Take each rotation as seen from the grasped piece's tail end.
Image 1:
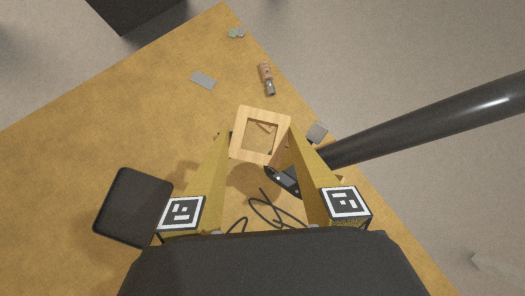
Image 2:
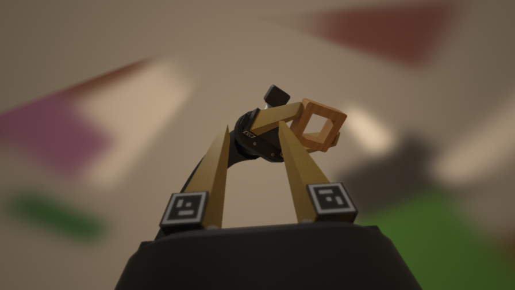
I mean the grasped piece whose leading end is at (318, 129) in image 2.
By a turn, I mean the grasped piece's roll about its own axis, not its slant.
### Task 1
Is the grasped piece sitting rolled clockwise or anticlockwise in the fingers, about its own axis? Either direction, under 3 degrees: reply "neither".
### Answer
clockwise
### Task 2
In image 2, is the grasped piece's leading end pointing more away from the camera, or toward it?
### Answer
toward
